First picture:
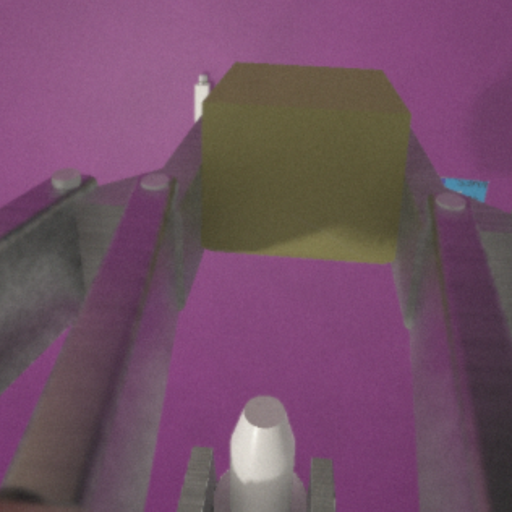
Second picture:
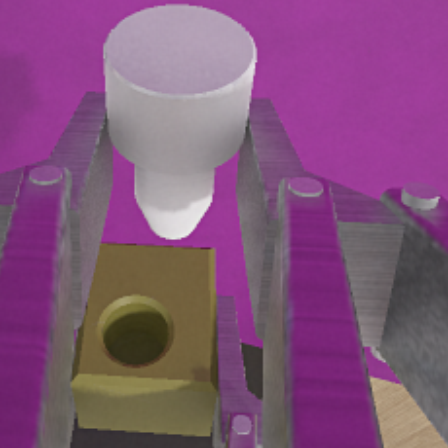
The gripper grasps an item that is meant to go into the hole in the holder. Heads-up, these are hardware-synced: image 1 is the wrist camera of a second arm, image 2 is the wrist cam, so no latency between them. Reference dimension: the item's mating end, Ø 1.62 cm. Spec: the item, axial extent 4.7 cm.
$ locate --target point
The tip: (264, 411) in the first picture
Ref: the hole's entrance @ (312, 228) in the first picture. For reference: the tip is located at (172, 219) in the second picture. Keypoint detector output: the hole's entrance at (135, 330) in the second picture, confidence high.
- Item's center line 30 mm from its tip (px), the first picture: (260, 503)
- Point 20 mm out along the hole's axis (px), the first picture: (307, 306)
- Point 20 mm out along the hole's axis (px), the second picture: (134, 290)
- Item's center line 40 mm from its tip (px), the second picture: (178, 79)
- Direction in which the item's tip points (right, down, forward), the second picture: [0.01, 0.73, 0.69]
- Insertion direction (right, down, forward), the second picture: [0.01, 0.72, 0.69]
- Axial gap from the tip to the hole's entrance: 50.4 mm
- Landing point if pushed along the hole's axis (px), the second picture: (167, 333)
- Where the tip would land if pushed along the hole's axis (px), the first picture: (272, 226)

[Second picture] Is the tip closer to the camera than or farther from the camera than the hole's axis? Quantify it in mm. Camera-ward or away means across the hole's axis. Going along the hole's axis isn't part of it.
Closer, 1.0 mm

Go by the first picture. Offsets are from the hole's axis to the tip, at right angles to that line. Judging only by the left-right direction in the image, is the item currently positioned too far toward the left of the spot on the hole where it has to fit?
Yes

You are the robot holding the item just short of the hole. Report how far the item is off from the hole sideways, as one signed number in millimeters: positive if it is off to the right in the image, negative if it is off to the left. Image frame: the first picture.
-8.8 mm
